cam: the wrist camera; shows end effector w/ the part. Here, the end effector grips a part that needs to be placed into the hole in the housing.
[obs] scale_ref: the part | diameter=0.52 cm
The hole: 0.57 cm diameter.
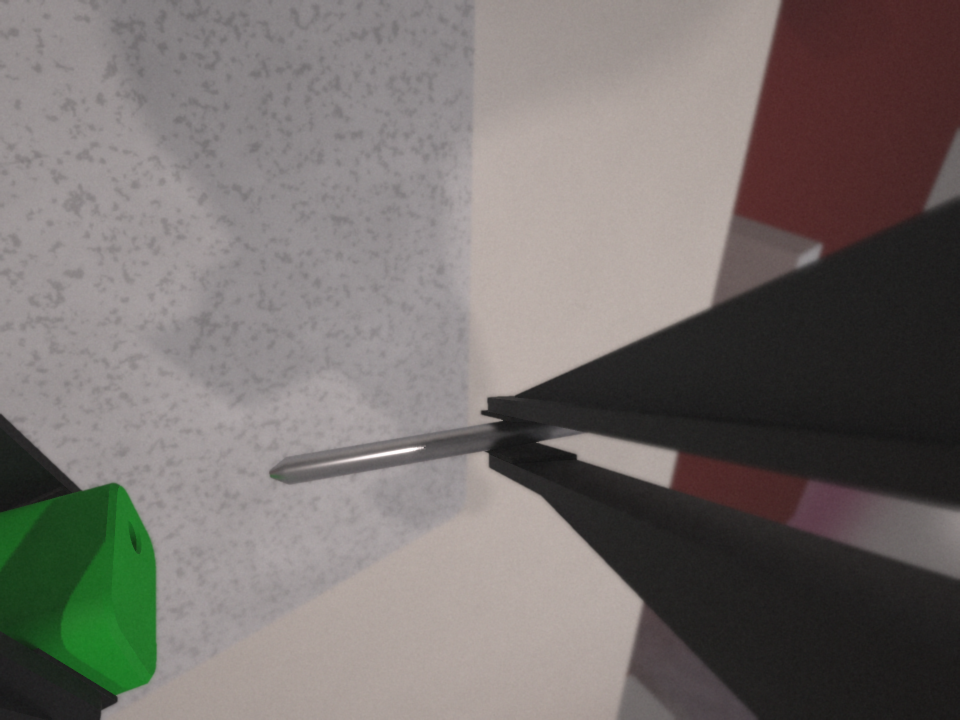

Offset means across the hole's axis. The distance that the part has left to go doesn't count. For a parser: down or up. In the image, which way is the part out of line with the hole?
up
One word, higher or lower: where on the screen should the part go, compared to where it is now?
lower
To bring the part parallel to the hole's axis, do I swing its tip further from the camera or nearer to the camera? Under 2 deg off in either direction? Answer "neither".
nearer
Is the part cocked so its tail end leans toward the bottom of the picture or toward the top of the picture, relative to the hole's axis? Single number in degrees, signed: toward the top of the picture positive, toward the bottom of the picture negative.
-7
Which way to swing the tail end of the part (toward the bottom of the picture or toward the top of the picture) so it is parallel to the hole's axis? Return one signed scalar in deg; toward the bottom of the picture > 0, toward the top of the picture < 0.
-7
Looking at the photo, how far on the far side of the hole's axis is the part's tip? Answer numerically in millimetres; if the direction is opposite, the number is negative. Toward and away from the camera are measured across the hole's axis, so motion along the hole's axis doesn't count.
-6.4
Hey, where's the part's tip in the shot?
[270, 473]
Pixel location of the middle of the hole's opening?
[135, 535]
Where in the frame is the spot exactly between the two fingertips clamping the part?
[509, 428]
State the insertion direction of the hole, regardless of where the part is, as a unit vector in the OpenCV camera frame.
[-0.92, 0.23, -0.32]
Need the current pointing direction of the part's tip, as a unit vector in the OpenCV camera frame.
[-0.98, 0.15, -0.16]
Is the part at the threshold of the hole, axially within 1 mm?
no
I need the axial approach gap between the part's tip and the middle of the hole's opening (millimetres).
24.6
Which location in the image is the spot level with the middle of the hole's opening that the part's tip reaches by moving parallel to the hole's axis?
[120, 516]
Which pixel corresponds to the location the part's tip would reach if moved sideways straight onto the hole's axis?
[276, 493]
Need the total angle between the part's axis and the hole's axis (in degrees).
11
